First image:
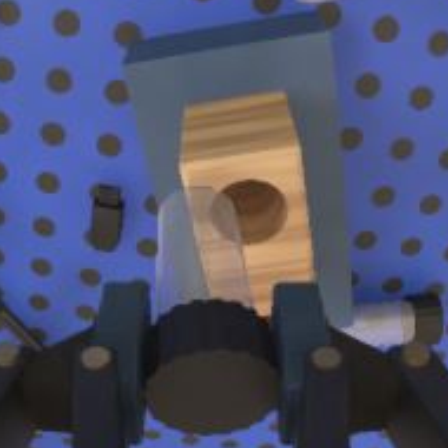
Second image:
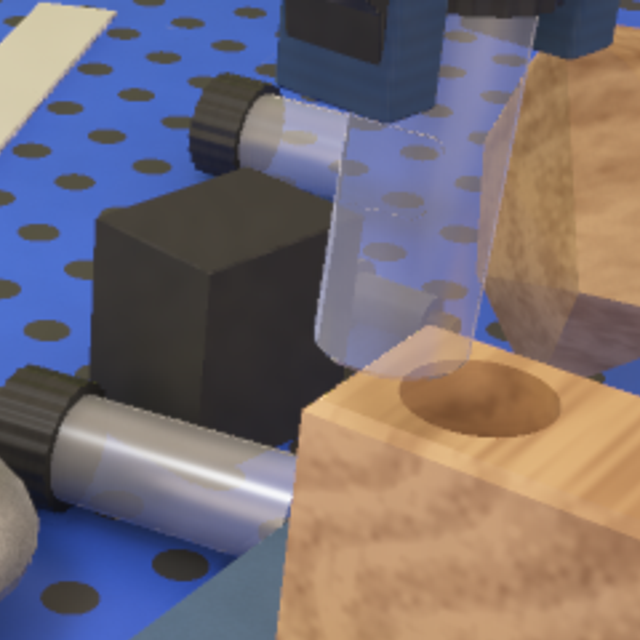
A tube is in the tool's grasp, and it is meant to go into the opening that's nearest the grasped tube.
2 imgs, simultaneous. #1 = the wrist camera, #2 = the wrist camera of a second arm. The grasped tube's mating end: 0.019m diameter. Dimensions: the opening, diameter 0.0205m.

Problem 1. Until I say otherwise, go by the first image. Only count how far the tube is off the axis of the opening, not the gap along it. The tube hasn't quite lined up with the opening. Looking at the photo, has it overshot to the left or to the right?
It has overshot to the left.

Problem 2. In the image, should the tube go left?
No

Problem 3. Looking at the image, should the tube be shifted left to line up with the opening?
No

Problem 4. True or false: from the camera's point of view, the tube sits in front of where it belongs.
True

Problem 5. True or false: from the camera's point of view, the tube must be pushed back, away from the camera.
True

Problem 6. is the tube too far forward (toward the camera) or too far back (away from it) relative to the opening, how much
too far forward, 5.4 mm

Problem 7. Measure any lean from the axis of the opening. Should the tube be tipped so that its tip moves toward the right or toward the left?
Its tip should move toward the right.
